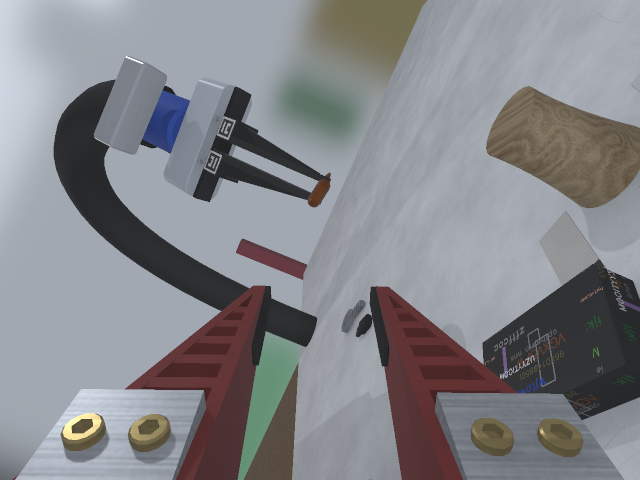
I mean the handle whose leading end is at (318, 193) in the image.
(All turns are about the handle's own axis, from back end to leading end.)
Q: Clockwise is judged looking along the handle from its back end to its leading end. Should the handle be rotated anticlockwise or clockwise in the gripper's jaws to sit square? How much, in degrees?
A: 10 deg clockwise

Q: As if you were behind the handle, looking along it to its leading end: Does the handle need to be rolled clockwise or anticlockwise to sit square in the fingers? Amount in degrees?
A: 10 deg clockwise

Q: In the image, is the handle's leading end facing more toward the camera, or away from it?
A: toward

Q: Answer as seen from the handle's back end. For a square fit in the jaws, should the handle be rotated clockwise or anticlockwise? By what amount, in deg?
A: 10 deg clockwise

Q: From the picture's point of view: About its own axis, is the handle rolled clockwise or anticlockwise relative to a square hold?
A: clockwise
